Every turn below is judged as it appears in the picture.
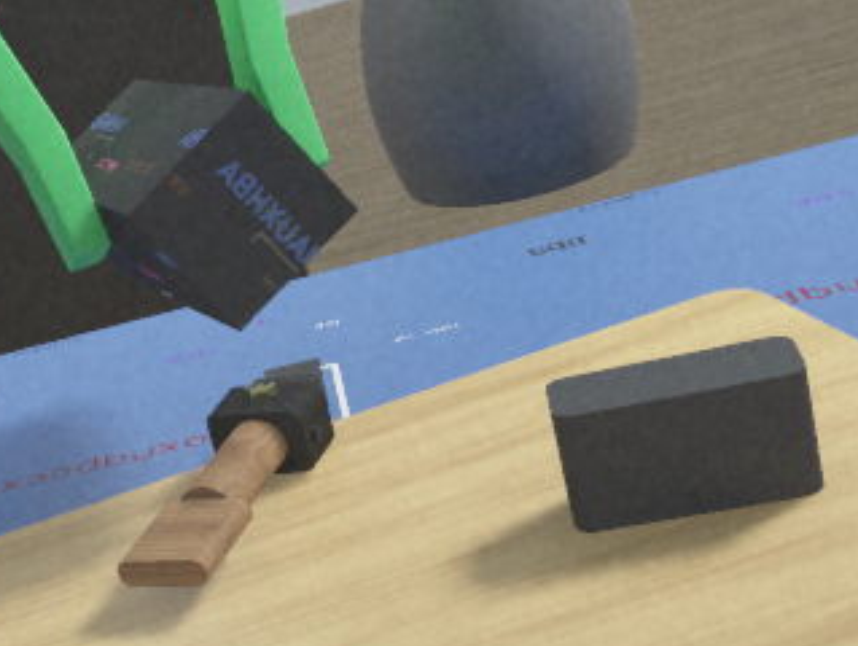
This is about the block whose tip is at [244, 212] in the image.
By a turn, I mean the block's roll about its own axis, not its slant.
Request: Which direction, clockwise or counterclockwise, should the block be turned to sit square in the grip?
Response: Clockwise

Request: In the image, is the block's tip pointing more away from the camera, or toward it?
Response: Toward
